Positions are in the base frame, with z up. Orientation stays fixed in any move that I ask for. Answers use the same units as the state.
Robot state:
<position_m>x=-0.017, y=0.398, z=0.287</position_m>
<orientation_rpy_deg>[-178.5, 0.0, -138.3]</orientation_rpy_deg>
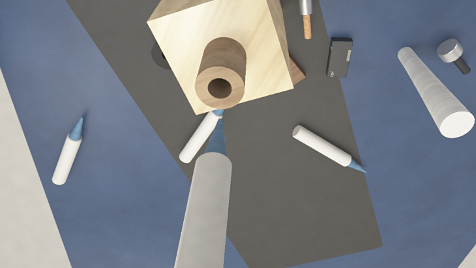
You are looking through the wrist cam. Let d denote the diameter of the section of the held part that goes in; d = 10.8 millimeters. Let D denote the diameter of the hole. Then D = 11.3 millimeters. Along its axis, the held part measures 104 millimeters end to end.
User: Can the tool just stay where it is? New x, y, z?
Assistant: x=-0.017, y=0.398, z=0.287

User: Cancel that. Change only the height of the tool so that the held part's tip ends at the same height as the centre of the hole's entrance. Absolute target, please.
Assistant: x=-0.017, y=0.398, z=0.278
